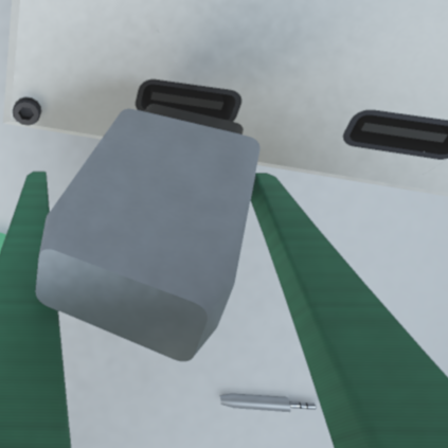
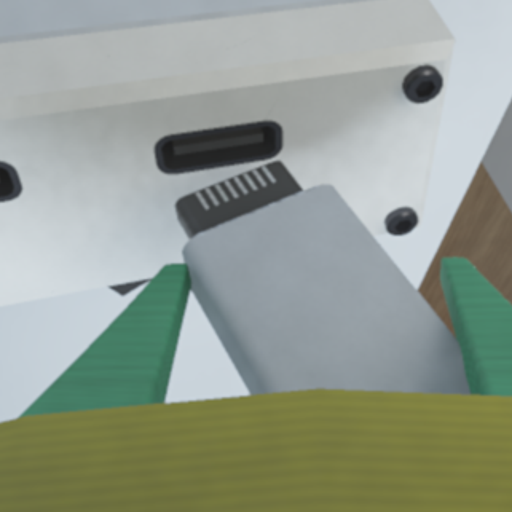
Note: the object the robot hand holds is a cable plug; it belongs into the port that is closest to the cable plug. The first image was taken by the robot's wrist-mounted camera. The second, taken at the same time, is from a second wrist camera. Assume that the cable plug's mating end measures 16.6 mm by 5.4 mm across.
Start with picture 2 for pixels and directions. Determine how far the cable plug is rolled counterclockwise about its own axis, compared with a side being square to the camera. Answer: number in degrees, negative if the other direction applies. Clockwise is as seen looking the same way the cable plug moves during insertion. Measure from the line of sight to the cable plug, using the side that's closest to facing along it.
-18
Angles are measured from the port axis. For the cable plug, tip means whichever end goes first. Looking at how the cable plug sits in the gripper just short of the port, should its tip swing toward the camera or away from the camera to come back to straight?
Its tip should swing 2° away from the camera.
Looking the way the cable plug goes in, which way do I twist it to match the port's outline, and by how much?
Clockwise, 2°
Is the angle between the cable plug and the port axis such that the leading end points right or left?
Left
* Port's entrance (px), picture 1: [186, 102]
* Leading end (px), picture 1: [191, 125]
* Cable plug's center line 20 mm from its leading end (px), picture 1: [167, 181]
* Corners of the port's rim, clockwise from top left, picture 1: [145, 82], [238, 95], [228, 122], [139, 109]
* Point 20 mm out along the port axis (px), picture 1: [195, 158]
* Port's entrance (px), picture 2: [220, 147]
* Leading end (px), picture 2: [230, 190]
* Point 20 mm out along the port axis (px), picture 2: [247, 247]
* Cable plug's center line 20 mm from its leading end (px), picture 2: [298, 291]
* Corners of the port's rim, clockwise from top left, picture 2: [159, 141], [275, 124], [276, 153], [164, 171]
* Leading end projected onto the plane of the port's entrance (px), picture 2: [219, 147]
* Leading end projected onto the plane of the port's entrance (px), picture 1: [187, 102]
